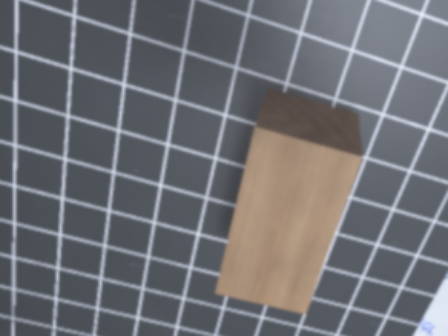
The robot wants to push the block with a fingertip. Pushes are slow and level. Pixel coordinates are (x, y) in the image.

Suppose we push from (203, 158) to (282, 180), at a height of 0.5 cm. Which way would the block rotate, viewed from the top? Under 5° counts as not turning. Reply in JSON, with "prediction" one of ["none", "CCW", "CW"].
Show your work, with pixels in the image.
In the image, it goes mostly right.
The center of mass is at (287, 203). Projected to the push's height, it's at (290, 182).
The push's line passes through the center of mass.
Pushing right, through the center of mass, slides it with almost no turn.
Answer: {"prediction": "none"}
